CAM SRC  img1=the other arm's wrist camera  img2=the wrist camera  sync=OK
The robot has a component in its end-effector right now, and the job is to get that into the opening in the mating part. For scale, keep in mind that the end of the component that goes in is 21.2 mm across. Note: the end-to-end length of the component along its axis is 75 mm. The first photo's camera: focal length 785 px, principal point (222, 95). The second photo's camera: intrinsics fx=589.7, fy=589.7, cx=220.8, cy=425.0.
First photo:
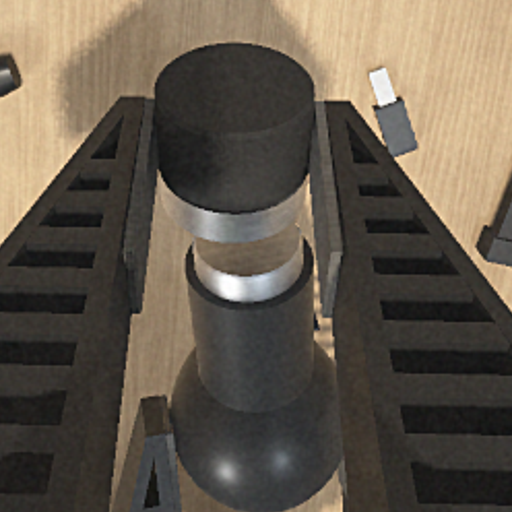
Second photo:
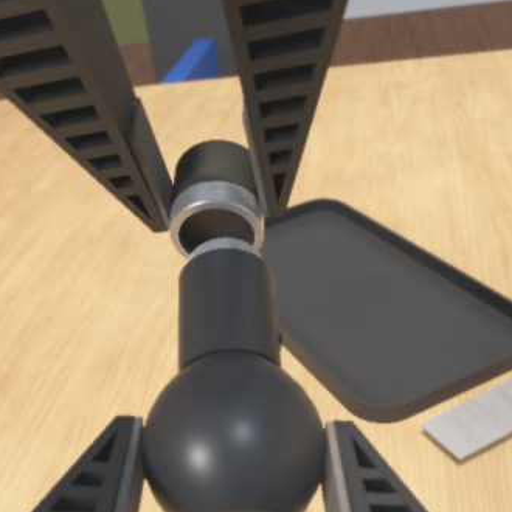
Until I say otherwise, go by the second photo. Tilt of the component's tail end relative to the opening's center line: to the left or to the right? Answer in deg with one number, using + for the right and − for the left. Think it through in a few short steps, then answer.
Tip at (224, 265)
50 mm back along its center line: (232, 426)
If it were straight, that would be at (219, 432)
The difference has a component of 12.1 px to the right
At about 4.28 px/mm, that's 12.1 / 4.28 = 2.8 mm
Its tail end leans asin(2.8 / 50) = 3° that way, so its tip points to the left
Final answer: 3
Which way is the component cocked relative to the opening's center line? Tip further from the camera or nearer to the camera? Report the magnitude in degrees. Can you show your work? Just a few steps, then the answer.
If it were straight, the component would be seen about 50° from end-on
It's seen about 46° from end-on
Its tail end leans 50 - 46 = 4° nearer to the camera, so its tip points further from the camera
Final answer: Further, 4°
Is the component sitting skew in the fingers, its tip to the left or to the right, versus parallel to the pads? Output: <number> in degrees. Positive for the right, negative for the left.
-3
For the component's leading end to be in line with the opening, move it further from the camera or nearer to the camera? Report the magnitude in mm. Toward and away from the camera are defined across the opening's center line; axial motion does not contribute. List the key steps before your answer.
The second photo: tip at (224, 265), opening at (216, 237)
The first photo: tip at (247, 236), opening at (233, 189)
Let g be the gap along the axis, d the offset away from the second photo's camera, and s the offset to the right in the second photo
s ≈ 2.5 mm
In the second photo it looks 7.3 mm out along the axis: 0.73 g + 0.68 d - 0.01 s = 7.3
In the first photo it looks 8.9 mm out along the axis: 0.72 g - 0.67 d - 0.17 s = 8.9
Solving: g = 11.5 mm, d = -1.6 mm
Final answer: Further, 1.6 mm
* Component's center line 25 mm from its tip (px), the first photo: (253, 323)
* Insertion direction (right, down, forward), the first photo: [0.00, -0.80, -0.60]
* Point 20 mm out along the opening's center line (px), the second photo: (214, 294)
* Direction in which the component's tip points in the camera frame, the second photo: [-0.03, -0.87, 0.49]
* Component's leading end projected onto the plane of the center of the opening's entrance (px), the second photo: (225, 233)
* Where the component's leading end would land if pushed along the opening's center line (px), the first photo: (248, 193)
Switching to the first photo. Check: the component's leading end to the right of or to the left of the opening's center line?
Right
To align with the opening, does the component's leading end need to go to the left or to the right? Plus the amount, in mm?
Left, 2.8 mm
